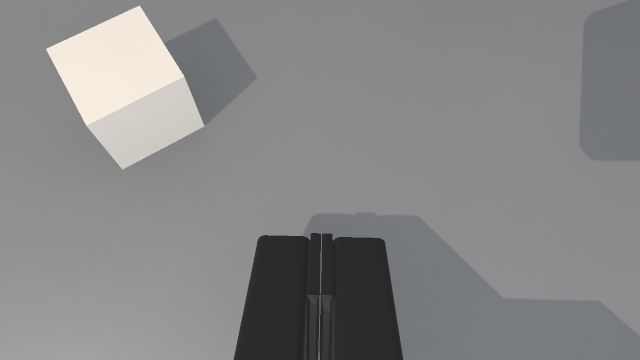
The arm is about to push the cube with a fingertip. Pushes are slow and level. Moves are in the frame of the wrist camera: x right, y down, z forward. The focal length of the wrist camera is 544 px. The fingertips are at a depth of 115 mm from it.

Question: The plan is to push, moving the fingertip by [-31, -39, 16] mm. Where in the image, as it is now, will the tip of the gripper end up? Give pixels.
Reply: [189, 96]

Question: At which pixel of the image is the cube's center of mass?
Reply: [130, 90]

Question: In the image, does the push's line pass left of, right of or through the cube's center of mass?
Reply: Right of it

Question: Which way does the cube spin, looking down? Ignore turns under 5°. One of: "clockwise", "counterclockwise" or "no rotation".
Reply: counterclockwise
